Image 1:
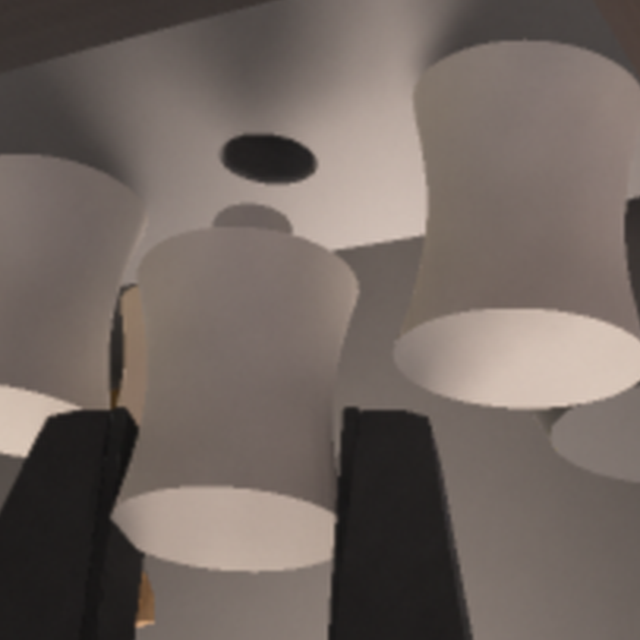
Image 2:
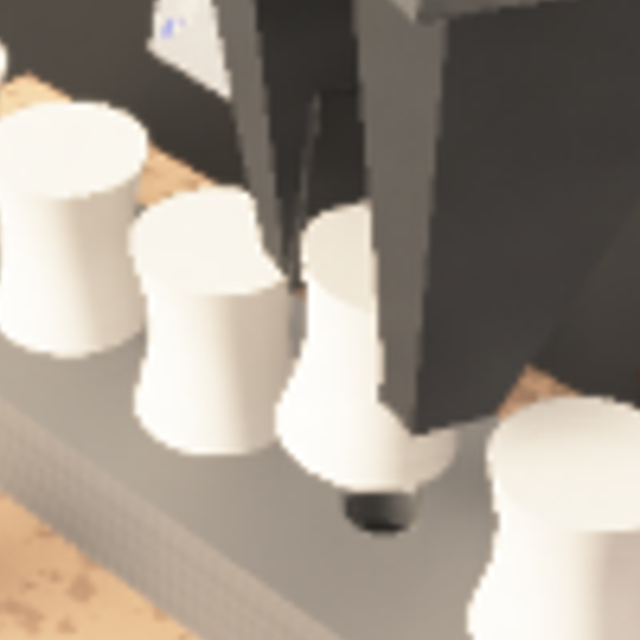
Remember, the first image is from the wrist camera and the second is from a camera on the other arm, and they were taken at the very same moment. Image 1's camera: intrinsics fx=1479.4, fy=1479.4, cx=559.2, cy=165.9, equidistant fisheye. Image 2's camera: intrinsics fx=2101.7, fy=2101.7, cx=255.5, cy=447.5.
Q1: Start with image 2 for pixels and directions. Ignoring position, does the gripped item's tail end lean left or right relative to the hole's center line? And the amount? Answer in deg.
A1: right, 5.1 deg
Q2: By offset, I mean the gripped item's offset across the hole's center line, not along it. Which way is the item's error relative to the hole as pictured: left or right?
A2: Left
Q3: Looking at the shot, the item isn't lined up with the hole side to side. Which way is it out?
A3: Left
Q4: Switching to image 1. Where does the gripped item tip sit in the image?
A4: [252, 224]
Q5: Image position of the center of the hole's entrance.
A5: [268, 159]
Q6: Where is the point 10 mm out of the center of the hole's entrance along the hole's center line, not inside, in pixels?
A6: [254, 269]
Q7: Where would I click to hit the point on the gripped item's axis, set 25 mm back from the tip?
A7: [231, 512]
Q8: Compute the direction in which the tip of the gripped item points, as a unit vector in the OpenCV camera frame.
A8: [-0.04, -0.82, 0.56]
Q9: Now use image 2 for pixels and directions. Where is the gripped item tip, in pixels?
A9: [360, 468]
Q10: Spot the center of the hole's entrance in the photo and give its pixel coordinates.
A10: [381, 505]
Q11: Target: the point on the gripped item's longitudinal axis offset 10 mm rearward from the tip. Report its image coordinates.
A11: [374, 393]
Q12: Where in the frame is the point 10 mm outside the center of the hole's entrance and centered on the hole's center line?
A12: [386, 431]
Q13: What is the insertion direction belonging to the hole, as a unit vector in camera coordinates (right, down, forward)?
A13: [-0.01, 0.74, 0.67]
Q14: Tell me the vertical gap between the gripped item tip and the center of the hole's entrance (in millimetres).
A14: 4.9 mm
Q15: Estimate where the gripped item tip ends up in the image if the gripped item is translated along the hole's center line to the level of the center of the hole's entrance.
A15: [358, 504]
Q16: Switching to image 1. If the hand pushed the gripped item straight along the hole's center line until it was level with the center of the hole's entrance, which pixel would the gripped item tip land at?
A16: [259, 172]
